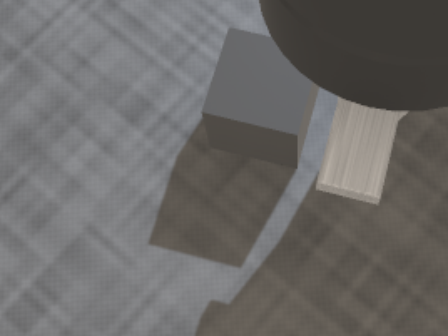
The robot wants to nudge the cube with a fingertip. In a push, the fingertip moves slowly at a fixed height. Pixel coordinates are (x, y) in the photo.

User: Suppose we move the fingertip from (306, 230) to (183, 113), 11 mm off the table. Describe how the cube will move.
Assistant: It slides, and turns clockwise by about 25° (seen from above).
